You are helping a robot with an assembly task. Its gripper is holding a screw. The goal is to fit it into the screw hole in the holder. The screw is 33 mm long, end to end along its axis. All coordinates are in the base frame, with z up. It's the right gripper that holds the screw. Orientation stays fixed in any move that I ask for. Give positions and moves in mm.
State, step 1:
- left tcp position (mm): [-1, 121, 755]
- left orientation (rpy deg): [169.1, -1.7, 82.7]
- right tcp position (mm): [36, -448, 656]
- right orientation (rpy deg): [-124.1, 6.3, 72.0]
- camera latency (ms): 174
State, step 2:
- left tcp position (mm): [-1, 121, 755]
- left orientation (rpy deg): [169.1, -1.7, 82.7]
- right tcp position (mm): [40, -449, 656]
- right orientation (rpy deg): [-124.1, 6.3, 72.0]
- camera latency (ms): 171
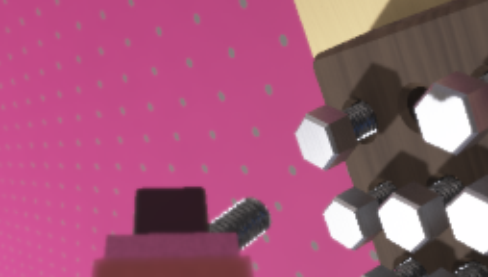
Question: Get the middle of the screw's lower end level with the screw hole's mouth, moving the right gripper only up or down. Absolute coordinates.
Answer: [40, -449, 610]
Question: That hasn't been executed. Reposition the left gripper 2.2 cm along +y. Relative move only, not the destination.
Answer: [0, 22, 0]
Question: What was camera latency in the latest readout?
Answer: 171 ms
